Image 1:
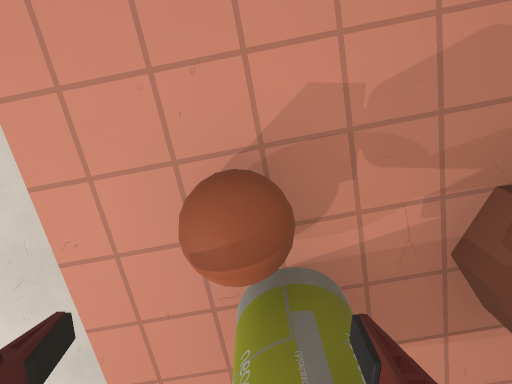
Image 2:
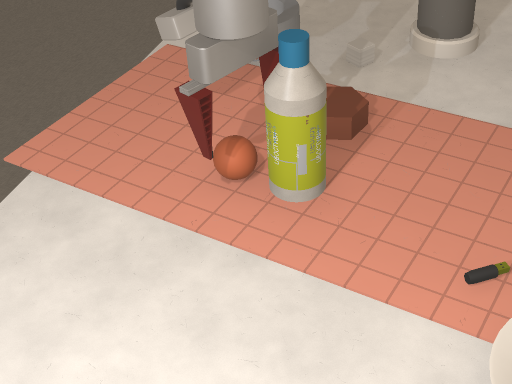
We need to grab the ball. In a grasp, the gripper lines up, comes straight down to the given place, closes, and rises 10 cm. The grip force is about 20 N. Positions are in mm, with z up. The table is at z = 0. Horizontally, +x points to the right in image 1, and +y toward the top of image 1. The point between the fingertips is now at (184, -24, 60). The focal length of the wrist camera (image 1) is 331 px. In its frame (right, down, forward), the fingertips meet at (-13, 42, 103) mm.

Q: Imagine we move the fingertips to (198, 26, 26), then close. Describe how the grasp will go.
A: The fingers miss it, and close on air.
